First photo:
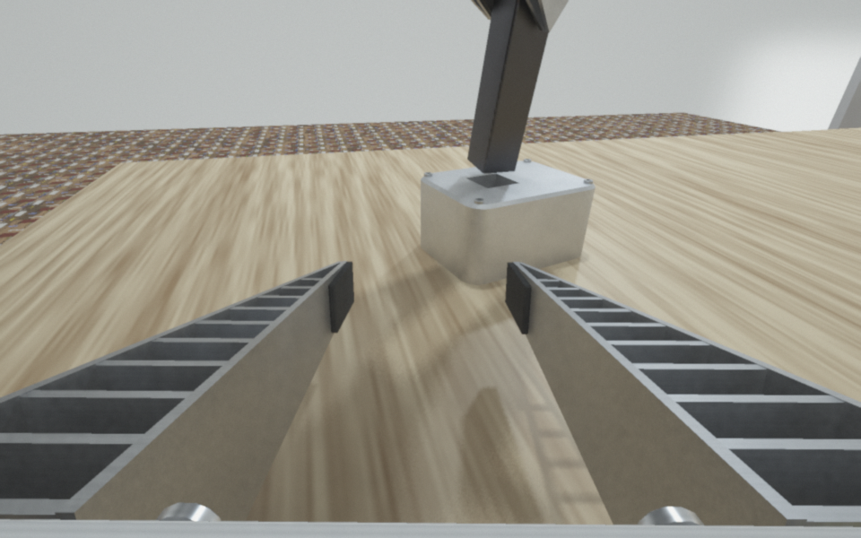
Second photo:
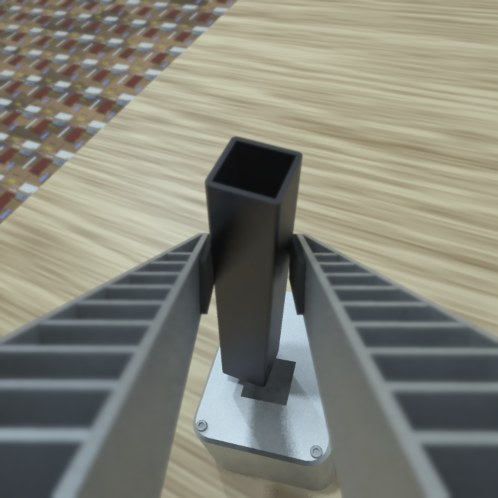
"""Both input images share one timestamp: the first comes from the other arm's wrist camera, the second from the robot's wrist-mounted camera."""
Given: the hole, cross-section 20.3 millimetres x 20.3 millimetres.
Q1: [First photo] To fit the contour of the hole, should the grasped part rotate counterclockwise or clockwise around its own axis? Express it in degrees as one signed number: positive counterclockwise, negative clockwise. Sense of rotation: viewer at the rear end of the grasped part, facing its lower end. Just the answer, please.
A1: +6
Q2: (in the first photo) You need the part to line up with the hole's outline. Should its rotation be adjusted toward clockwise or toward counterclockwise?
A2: It should be adjusted toward counterclockwise.
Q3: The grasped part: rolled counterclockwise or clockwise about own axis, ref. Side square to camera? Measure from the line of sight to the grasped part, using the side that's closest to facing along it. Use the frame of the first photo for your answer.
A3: counterclockwise
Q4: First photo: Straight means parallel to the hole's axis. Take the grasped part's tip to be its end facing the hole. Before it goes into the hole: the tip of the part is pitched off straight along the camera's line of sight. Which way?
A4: Away from the lens
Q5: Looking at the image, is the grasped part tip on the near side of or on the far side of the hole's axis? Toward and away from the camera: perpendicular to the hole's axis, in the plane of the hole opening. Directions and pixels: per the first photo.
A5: far side
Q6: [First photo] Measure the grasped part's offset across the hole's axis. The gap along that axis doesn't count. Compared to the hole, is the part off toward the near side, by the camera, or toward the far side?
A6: Toward the far side, 10 mm.
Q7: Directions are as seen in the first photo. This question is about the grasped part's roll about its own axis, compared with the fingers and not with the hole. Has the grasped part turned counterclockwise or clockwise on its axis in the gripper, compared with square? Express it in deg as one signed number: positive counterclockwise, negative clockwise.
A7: -20
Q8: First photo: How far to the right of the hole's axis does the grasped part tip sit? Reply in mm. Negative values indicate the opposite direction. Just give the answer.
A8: -1
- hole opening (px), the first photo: (492, 180)
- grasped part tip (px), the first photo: (490, 164)
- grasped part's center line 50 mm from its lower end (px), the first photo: (511, 63)
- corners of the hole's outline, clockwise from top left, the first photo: (465, 178), (496, 173), (519, 183), (487, 188)
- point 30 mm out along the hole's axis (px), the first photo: (497, 120)
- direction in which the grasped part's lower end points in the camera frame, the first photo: [-0.10, 0.79, 0.60]
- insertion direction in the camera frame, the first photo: [-0.01, 0.87, 0.49]
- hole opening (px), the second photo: (268, 378)
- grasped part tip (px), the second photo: (250, 360)
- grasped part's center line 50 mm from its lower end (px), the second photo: (252, 299)
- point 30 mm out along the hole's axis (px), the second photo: (258, 346)
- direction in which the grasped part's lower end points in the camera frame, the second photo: [-0.01, 0.61, 0.79]
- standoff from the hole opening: 6 mm
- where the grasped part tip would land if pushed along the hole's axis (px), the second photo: (252, 365)
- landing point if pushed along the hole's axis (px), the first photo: (489, 175)
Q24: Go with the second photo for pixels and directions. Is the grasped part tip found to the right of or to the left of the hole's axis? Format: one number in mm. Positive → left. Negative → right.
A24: +5
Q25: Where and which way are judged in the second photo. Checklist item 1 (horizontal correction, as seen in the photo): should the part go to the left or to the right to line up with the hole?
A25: Right
